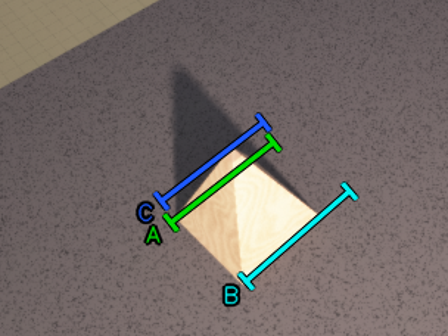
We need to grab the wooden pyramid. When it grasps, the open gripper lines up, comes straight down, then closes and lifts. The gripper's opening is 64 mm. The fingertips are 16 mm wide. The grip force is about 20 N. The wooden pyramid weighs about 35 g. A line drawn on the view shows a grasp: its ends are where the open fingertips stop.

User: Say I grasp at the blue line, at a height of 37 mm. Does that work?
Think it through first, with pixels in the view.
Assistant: Open fingertips: (161, 200) and (263, 122)
Way in: clear.
The fingers overlap it by 6 mm from their tips.
Width at the pads: 21 mm
Once gripped, the pads press on it about 25° from head-on.
Weight: about 35 g
Center of mass: (243, 201), 10 mm horizontally from the middle of where it's gripped
The pads can hold that.
Answer: Yes
